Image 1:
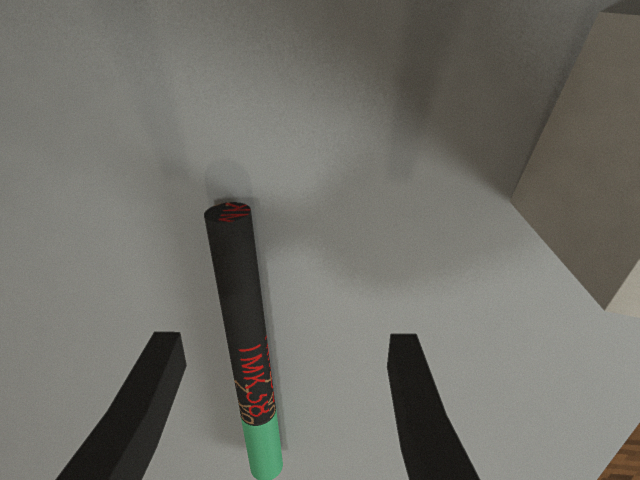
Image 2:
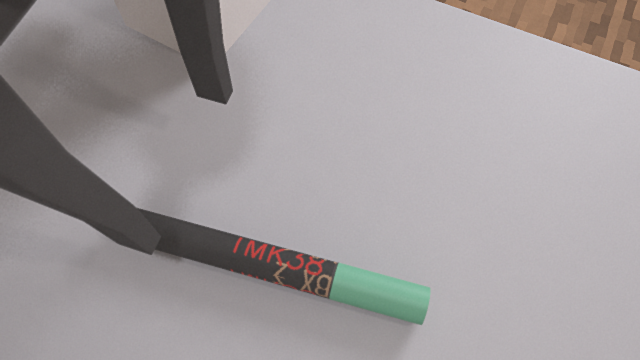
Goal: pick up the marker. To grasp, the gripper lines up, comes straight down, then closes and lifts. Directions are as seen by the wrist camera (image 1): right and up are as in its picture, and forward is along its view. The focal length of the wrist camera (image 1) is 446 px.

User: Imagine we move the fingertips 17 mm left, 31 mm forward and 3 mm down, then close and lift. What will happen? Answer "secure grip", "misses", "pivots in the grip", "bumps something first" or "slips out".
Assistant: misses
